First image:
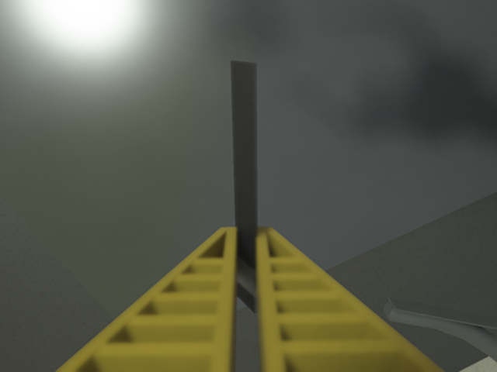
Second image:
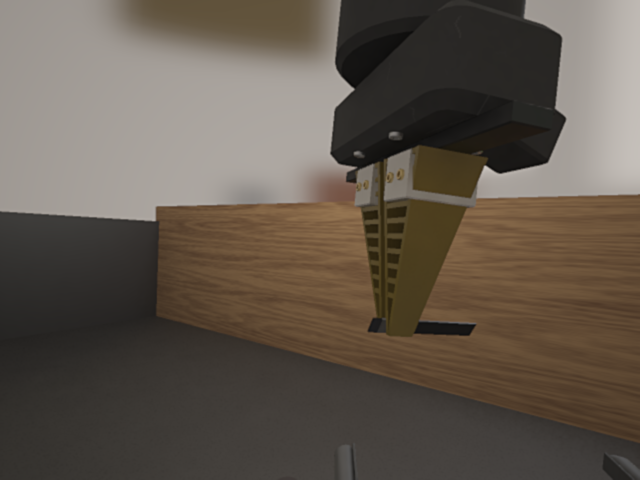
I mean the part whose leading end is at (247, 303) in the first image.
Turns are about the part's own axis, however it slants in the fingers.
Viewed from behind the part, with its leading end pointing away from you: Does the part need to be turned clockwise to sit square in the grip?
Yes
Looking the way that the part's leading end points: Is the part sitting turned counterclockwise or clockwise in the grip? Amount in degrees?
Counterclockwise, 31.6°
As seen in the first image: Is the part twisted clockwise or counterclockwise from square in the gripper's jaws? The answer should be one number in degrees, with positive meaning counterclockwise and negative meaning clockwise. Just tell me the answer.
31.6
